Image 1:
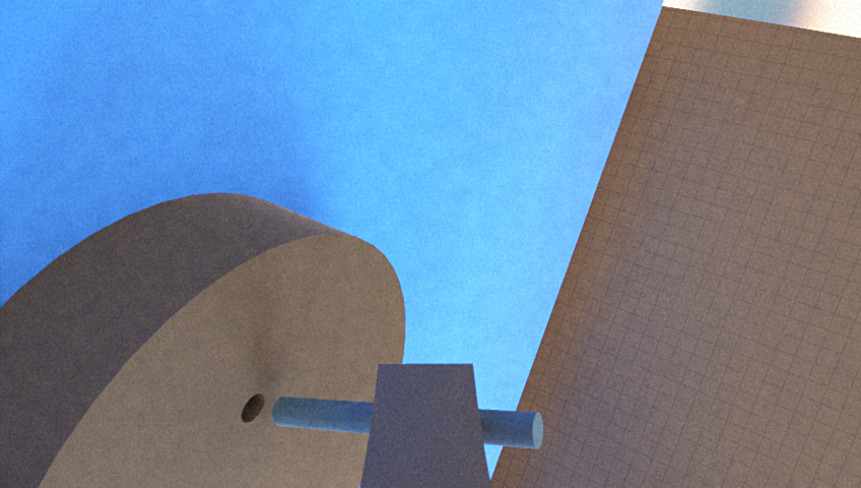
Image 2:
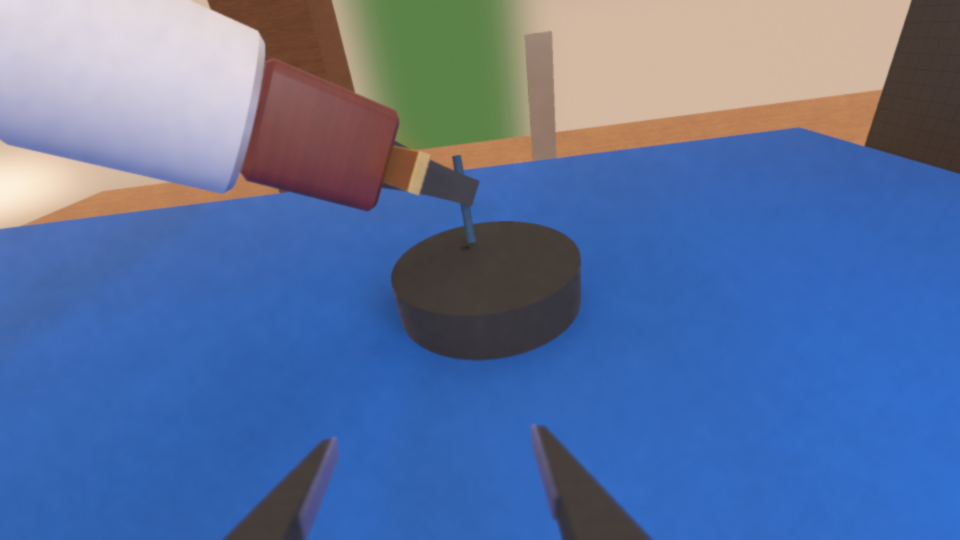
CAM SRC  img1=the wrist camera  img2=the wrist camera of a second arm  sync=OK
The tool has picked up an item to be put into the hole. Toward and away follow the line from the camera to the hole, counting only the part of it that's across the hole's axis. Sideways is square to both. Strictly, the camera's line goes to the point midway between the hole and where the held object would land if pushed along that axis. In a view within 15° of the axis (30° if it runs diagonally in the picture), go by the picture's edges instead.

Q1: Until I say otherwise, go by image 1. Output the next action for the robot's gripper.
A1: Swing the item's back end 19 deg toward the bottom of the picture and 14 deg to the far side, pivoting on its leading end. Shift the item 2 mm toward the bottom of the picture and 5 mm to the near side. Then slide it straight in.
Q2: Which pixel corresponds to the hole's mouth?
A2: (253, 408)
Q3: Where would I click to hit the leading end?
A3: (281, 411)
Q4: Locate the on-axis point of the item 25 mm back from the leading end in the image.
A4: (381, 418)
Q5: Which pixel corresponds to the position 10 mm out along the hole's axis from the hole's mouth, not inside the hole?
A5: (289, 430)
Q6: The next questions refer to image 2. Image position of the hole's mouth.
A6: (464, 248)
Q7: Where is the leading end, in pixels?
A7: (471, 242)
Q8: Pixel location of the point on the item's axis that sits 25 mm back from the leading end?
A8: (465, 204)
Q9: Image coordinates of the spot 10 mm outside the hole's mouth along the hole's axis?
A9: (462, 234)
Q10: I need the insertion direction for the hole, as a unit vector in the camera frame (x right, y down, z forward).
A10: [0.12, 0.86, 0.49]
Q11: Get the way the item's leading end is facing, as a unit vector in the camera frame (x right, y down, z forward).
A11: [0.17, 0.98, 0.11]
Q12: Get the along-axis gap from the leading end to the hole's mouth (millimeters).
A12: 4
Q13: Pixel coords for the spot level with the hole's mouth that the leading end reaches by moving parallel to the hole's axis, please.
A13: (472, 247)
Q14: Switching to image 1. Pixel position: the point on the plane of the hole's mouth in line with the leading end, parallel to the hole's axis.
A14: (269, 403)
